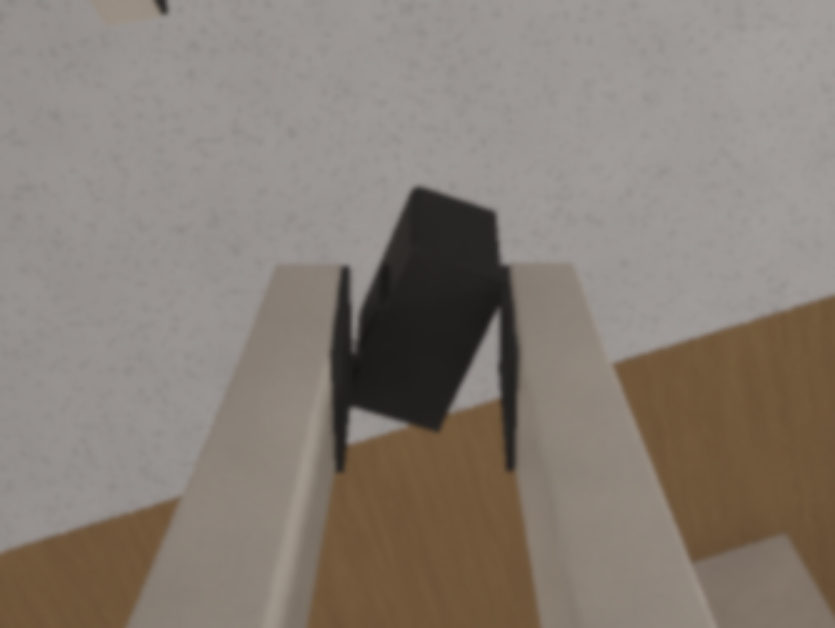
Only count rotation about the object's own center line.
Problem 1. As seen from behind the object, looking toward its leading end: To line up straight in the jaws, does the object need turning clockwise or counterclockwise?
counterclockwise
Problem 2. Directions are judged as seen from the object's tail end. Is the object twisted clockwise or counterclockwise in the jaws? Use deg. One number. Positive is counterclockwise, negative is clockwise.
-21
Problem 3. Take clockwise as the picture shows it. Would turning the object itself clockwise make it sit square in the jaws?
no
